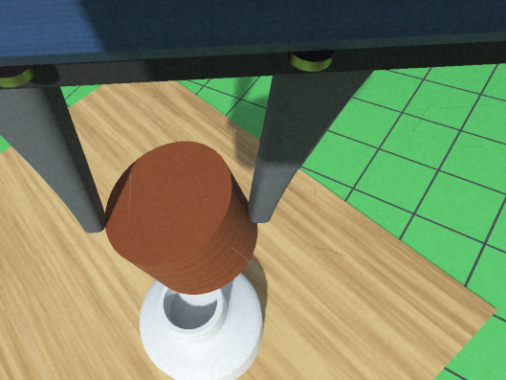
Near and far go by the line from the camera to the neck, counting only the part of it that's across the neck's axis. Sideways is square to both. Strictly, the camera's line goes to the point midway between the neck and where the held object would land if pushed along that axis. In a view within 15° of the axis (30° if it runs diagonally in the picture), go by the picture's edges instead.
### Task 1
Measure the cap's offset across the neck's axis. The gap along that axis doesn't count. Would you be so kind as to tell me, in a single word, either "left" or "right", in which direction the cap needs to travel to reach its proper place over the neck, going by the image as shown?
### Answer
left
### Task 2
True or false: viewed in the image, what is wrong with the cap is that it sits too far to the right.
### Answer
True
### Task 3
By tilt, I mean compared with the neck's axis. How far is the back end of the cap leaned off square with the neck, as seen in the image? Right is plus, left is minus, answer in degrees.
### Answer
-11.5°
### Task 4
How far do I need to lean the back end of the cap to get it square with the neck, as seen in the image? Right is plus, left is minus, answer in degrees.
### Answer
11.5°
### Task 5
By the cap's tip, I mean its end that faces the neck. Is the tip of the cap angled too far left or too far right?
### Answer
Too far right
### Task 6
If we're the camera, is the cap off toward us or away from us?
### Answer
toward us
